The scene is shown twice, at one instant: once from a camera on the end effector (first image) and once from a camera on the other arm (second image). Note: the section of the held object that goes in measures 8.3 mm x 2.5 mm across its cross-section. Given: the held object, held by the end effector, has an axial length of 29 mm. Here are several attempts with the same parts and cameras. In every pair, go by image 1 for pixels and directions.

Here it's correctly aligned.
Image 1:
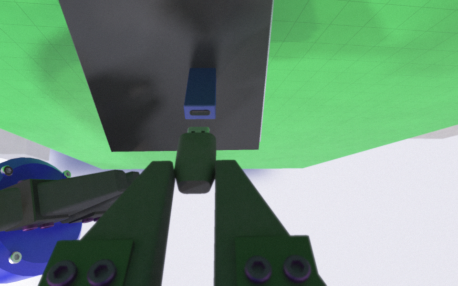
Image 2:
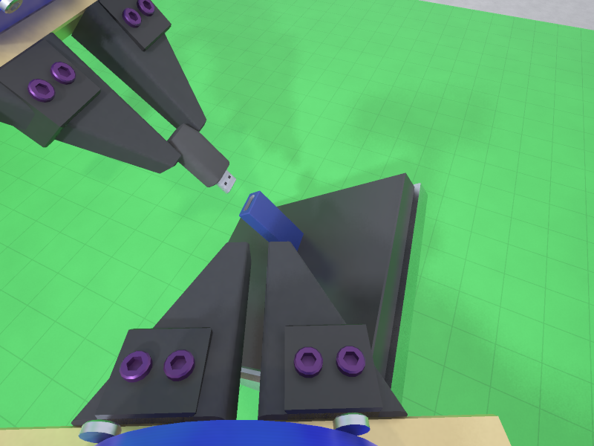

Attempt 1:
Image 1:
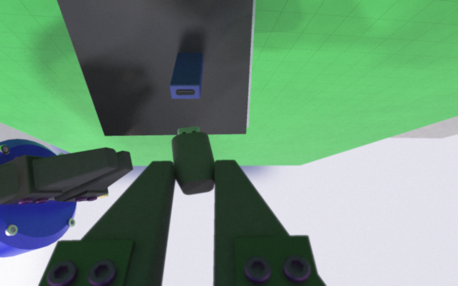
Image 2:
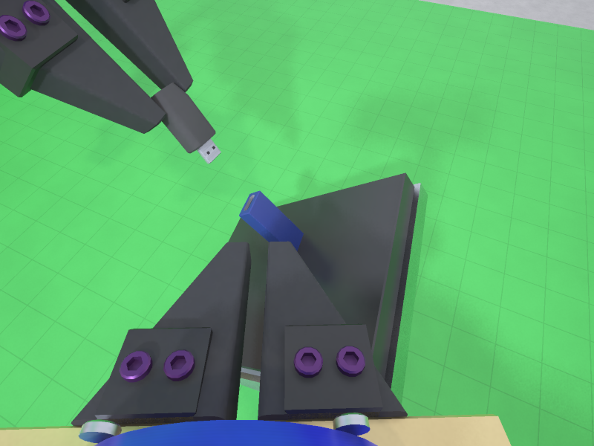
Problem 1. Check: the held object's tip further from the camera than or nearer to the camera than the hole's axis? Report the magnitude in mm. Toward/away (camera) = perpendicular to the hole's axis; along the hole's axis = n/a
Further, 1.4 mm
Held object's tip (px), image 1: (188,129)
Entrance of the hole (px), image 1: (185,92)
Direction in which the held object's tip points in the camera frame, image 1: [-0.20, -0.65, 0.73]
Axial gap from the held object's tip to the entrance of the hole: 23.3 mm

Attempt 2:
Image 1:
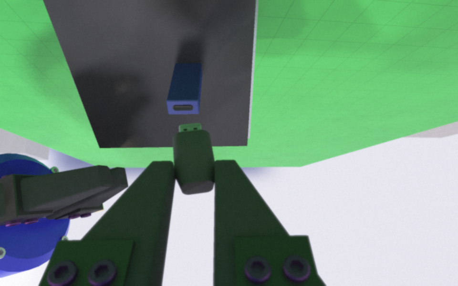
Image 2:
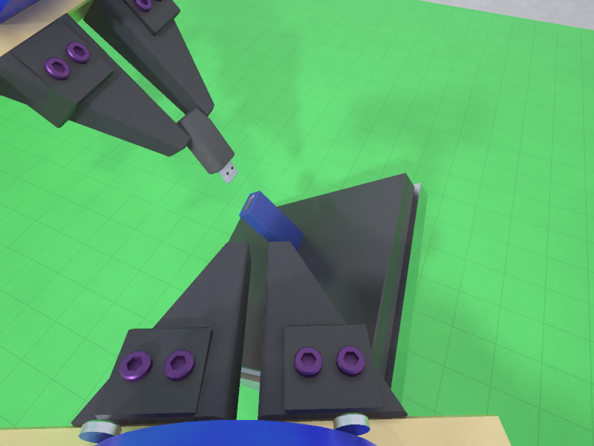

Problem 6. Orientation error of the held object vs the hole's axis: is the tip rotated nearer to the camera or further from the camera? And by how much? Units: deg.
Nearer, 3 degrees

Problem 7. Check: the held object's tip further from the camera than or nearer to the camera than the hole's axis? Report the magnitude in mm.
Nearer, 0.7 mm
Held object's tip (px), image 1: (189,125)
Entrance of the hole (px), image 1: (183,107)
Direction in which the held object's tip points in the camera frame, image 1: [-0.17, -0.71, 0.69]
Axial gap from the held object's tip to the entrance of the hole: 12.0 mm

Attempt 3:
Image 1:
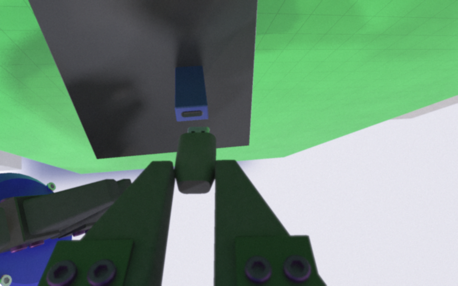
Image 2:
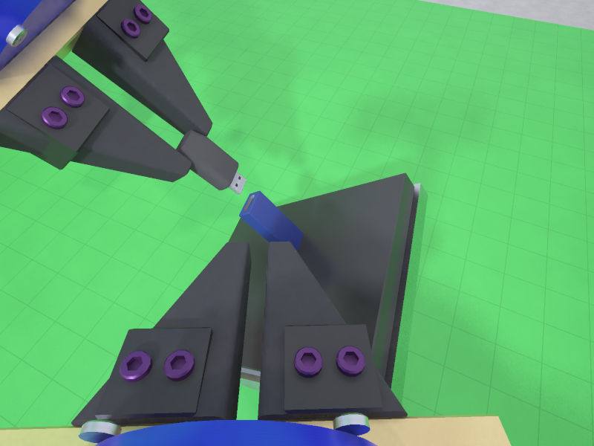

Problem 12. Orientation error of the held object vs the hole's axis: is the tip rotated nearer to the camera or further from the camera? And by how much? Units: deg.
Further, 1 degree

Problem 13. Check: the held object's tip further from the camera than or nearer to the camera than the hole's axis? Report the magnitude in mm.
Further, 1.9 mm
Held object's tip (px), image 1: (198,128)
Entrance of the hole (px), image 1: (192,113)
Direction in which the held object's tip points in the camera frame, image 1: [-0.03, -0.66, 0.75]
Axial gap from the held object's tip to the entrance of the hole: 7.2 mm

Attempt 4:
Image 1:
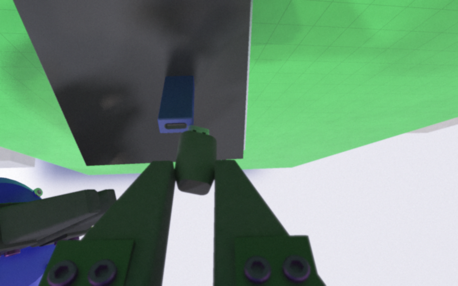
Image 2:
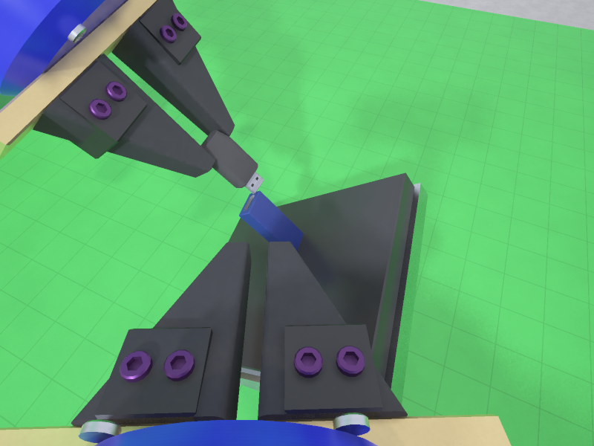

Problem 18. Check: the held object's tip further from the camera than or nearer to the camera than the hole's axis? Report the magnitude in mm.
Further, 0.5 mm
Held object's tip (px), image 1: (198,128)
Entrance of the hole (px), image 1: (175,126)
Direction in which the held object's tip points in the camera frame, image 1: [-0.03, -0.66, 0.75]
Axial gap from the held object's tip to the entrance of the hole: 0.3 mm
